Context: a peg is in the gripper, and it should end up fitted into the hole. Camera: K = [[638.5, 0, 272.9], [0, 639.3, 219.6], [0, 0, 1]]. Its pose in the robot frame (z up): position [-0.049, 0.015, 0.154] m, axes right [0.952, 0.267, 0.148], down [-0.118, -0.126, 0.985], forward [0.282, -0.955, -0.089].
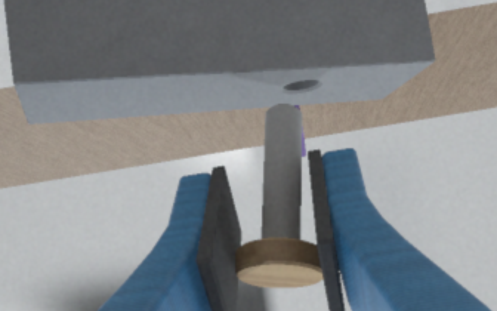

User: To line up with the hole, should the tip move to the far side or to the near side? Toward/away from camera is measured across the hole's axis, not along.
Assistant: Far side
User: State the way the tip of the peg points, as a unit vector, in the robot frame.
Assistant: [0.23, -0.22, -0.95]
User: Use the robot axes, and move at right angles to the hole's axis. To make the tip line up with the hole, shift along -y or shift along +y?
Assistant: -y
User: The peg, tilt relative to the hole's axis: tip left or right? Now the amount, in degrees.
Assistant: 8 degrees right
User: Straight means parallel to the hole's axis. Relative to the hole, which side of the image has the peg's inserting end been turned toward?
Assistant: Right
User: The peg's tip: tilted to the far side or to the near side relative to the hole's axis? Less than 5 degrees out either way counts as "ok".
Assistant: Far side
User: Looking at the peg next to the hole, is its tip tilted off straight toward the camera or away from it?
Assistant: Its tip is tilted off away from the camera.
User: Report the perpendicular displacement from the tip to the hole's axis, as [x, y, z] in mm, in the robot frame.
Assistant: [8.0, -9.6, 0.0]
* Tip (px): [283, 110]
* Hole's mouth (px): [301, 87]
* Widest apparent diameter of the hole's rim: 37 px
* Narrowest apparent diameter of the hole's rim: 11 px
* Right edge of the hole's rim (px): [319, 84]
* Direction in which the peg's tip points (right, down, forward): [0.03, -0.93, 0.36]
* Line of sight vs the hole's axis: 74 degrees
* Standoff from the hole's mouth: 7.4 mm
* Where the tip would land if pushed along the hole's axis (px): [278, 73]
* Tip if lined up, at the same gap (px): [306, 121]
